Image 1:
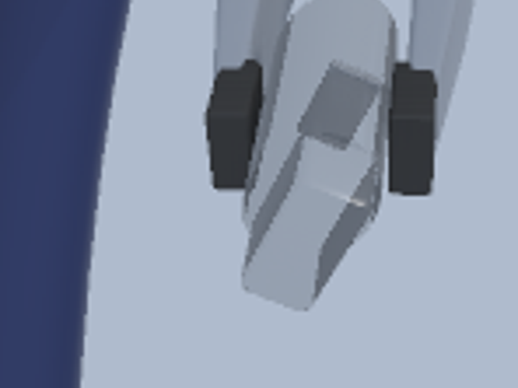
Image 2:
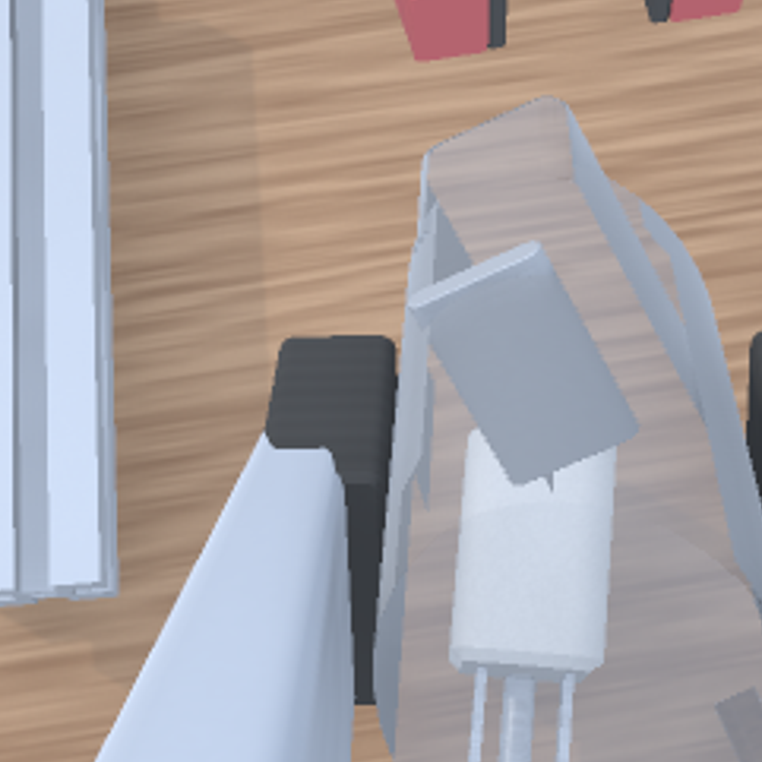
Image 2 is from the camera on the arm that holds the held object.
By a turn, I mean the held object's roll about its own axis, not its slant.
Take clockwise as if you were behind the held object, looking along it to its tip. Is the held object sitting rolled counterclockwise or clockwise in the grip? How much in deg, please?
counterclockwise, 26°

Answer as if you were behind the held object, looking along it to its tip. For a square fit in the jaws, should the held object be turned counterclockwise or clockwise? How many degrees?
clockwise, 26°

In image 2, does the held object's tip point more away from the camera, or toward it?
away
